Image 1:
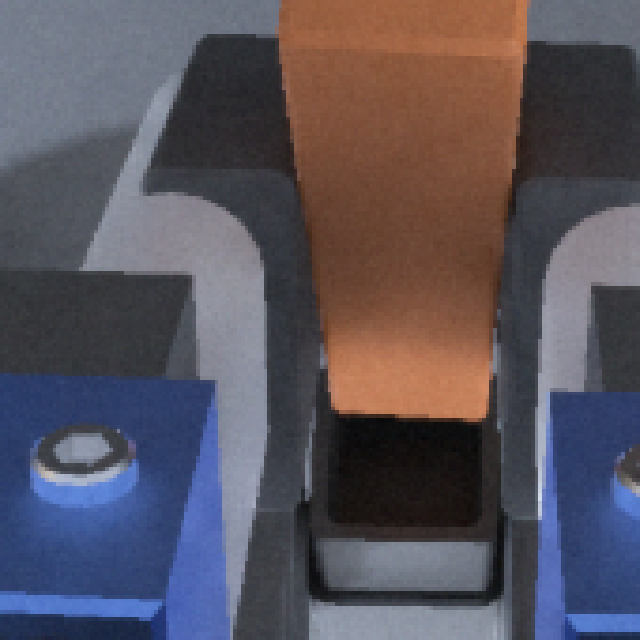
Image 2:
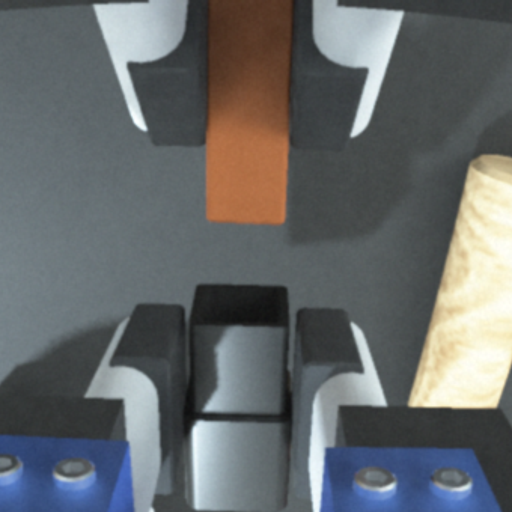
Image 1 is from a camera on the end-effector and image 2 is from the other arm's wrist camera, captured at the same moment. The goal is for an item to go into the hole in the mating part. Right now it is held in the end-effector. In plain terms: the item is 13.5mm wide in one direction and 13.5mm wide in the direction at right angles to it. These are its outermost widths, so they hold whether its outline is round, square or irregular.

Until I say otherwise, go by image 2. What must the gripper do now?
Swing the item's tail end 3° further from the camera, pivoting on its tip. Twist it 2° anticlockwise, as seen from its tail end. Move the item 0.9 mm to the left and 4.4 mm nearer to the camera. Then push it straight in.

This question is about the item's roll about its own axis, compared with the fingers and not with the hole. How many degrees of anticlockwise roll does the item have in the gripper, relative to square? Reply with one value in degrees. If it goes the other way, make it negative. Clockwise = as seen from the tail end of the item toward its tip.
-2
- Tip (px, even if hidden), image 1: (413, 345)
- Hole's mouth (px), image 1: (404, 453)
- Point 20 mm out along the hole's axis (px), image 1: (402, 377)
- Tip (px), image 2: (247, 211)
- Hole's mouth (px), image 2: (240, 304)
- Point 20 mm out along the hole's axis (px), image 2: (242, 200)
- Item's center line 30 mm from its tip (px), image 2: (251, 45)
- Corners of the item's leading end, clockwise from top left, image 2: (217, 198), (281, 201), (280, 225), (210, 222)
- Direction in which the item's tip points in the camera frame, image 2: [-0.03, 0.84, 0.54]
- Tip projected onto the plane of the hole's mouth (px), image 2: (245, 294)
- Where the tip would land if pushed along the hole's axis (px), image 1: (414, 410)

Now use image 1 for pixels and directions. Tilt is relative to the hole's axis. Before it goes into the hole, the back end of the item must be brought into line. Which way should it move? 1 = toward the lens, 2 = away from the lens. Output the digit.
2

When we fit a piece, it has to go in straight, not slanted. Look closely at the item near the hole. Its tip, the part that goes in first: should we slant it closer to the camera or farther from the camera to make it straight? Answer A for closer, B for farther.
A
